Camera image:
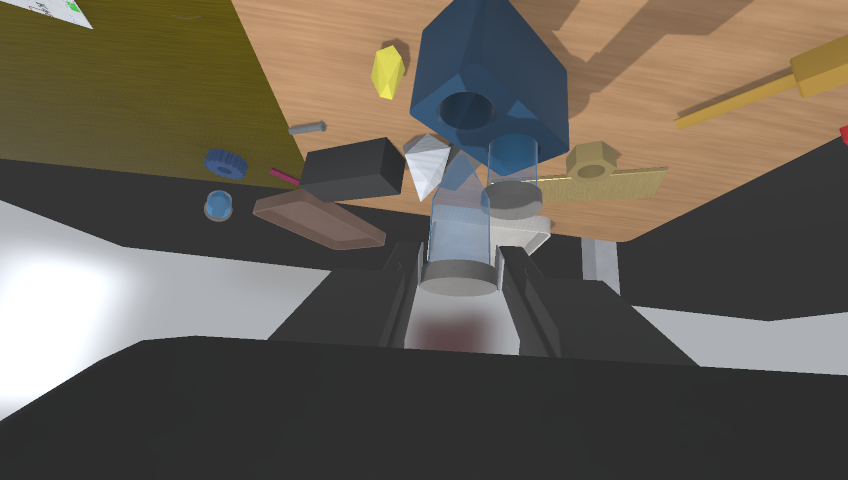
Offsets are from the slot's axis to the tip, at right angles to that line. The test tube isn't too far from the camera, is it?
Yes, it is.
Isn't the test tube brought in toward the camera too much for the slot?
No
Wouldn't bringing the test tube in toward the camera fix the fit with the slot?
Yes
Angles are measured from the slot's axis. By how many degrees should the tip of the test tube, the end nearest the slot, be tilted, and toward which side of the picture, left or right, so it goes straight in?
3.3° to the right
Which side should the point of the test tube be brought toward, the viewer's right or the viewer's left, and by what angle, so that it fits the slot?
The viewer's right, 3.3°
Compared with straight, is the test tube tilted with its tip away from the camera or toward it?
It's tilted with its tip away from the camera.
